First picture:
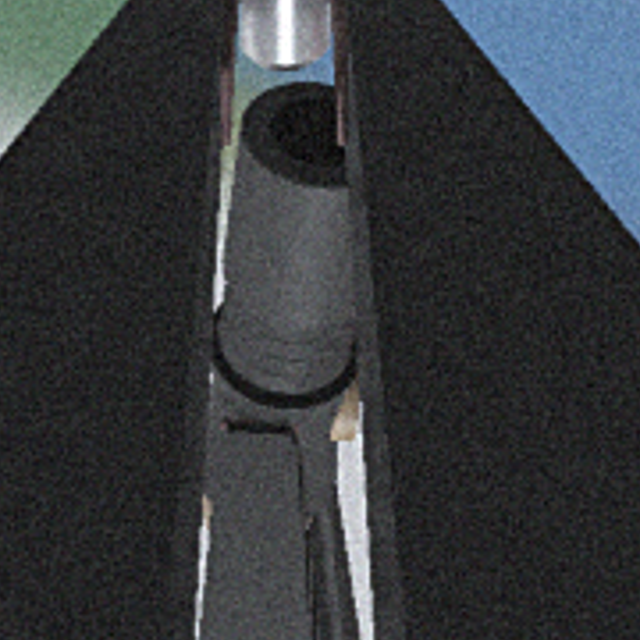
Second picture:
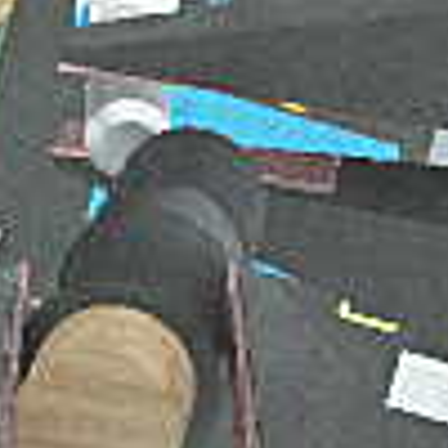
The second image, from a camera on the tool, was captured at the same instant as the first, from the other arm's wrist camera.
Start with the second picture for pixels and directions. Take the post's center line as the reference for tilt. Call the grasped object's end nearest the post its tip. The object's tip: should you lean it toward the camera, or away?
toward

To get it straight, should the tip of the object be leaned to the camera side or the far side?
Lean it 9° to the camera side.

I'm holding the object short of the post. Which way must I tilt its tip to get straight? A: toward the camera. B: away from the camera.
A

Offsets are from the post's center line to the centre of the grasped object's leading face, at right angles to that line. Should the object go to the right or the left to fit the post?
It should go to the left.

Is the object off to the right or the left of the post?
It's off to the right.

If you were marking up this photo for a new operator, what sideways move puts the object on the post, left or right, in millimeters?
Left, 8 mm

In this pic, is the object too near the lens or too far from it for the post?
Too far

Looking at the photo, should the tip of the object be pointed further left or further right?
It should be pointed further left.

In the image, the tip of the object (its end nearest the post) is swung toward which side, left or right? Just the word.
right
